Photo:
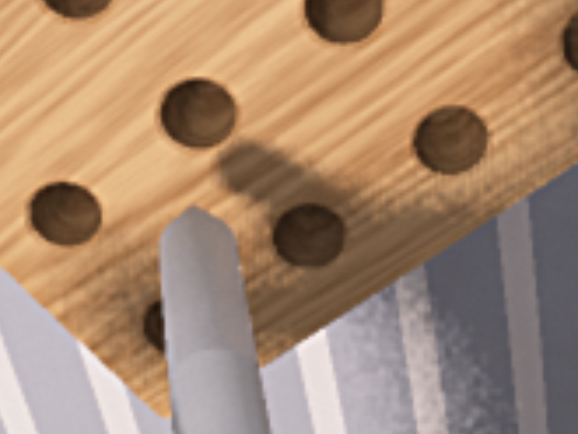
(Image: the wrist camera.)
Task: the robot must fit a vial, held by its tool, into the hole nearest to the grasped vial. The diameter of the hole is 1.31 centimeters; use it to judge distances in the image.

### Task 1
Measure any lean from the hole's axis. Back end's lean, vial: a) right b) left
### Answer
a
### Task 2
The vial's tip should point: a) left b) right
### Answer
b
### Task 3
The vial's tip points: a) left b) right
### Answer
a
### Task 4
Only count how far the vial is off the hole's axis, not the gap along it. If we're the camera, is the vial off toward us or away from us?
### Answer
away from us
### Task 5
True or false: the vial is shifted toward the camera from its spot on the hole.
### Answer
False
